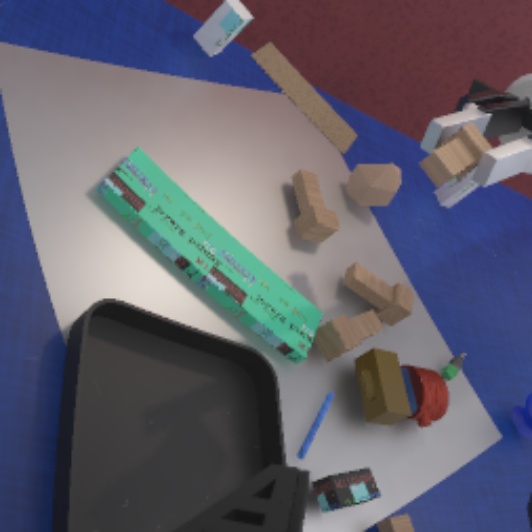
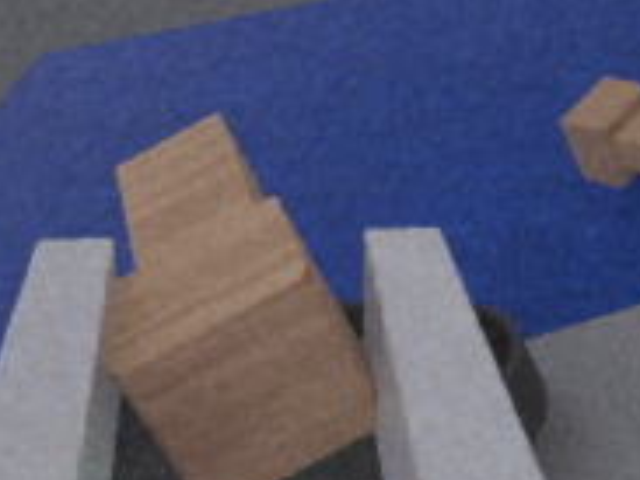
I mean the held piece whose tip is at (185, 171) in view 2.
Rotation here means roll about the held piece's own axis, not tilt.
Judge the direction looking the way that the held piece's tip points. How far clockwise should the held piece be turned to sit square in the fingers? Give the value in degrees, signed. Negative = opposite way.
25
